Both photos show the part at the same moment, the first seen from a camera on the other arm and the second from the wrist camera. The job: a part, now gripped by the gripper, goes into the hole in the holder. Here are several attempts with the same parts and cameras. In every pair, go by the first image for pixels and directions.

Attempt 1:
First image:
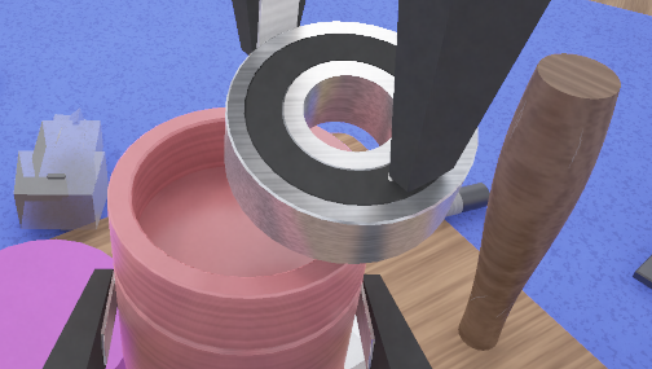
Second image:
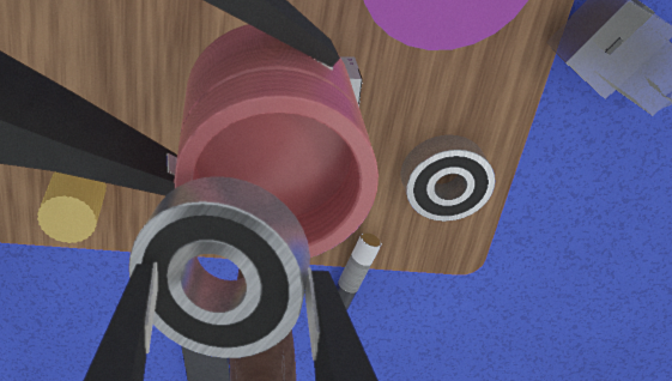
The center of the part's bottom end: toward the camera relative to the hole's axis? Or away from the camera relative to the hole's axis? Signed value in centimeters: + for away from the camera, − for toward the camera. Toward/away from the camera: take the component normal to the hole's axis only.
-0.08
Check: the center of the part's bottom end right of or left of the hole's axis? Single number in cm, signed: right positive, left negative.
+1.61
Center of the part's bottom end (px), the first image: (339, 157)

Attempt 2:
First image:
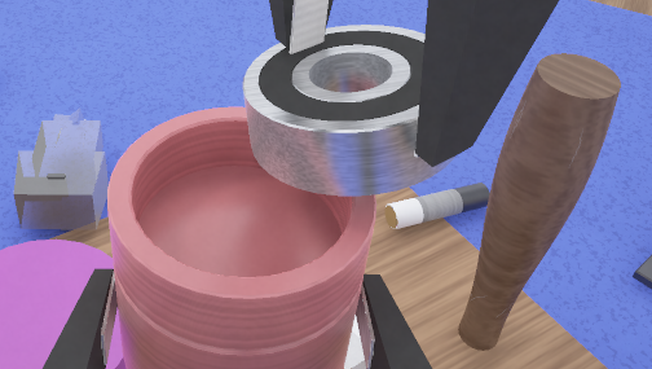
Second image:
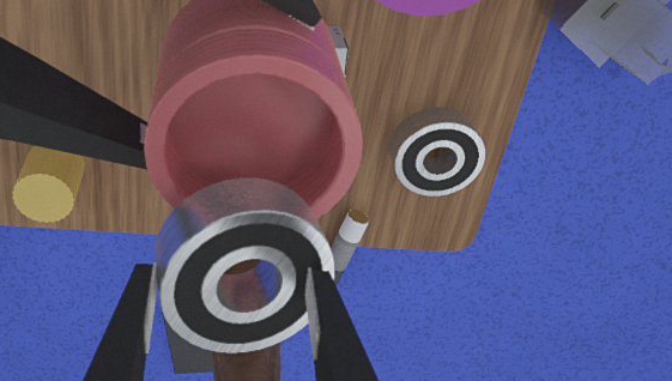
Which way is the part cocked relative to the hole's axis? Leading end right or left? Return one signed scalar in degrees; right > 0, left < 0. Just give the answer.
+10
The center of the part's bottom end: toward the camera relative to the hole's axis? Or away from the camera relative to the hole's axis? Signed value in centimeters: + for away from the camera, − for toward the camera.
+1.32
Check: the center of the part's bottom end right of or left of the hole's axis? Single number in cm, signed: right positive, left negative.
+1.90
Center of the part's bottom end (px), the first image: (353, 131)

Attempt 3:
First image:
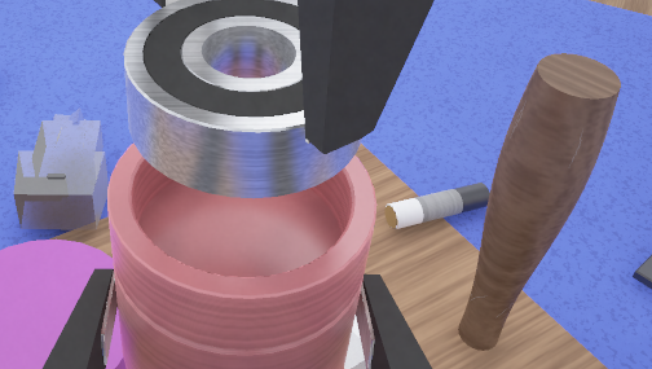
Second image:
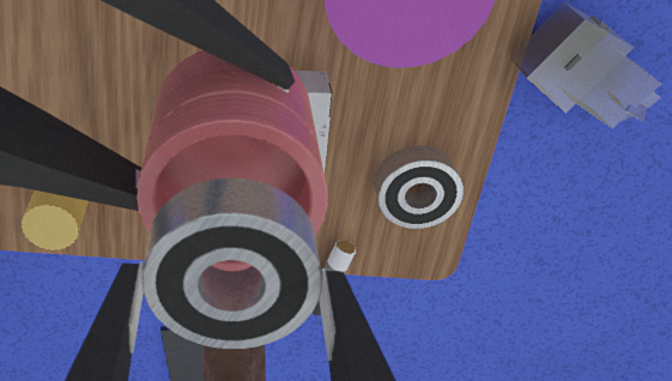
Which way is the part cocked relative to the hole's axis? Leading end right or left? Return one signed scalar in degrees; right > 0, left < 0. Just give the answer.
0
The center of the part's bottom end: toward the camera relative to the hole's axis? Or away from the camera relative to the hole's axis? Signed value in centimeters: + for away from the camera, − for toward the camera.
0.00
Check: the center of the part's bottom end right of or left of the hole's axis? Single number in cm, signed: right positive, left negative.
0.00
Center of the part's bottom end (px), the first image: (245, 115)

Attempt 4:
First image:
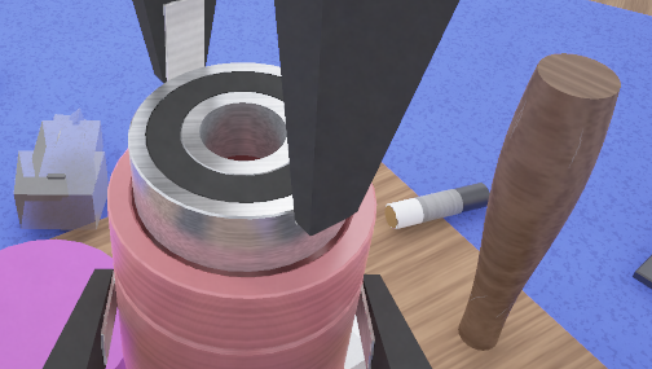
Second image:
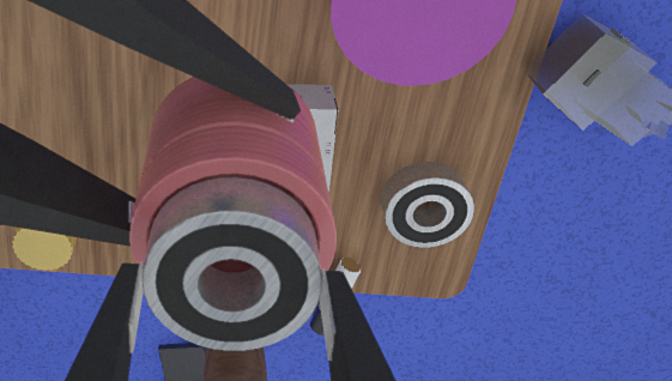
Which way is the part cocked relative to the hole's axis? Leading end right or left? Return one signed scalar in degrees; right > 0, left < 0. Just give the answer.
+1
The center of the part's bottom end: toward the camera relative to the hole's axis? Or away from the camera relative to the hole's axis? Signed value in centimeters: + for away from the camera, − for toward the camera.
0.00
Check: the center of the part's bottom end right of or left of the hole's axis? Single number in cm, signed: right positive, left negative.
+0.01
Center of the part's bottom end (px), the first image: (242, 183)
